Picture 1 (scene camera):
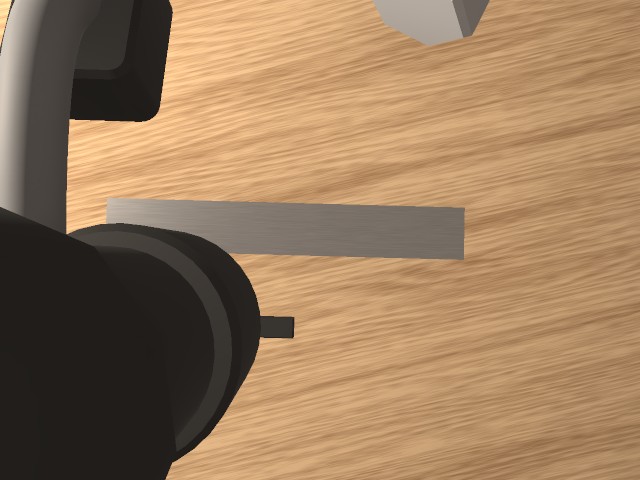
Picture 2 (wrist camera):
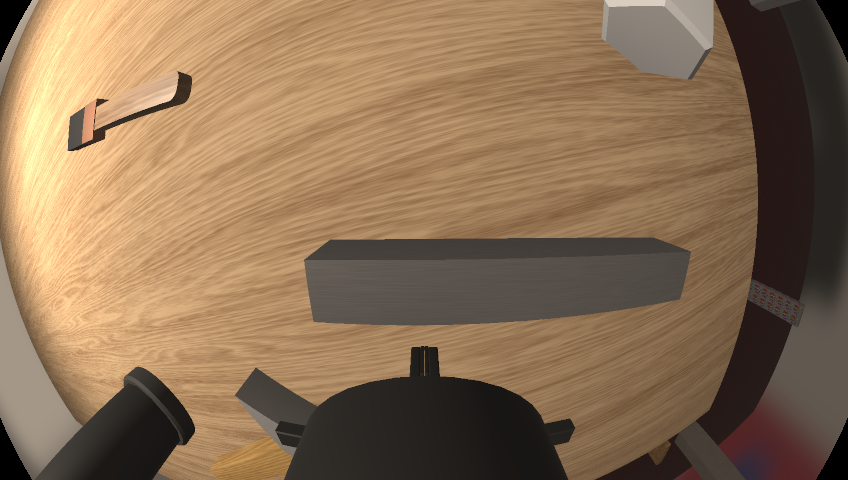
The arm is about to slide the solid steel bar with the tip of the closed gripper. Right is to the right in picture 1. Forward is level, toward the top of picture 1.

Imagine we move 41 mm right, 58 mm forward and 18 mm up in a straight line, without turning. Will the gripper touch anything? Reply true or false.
true
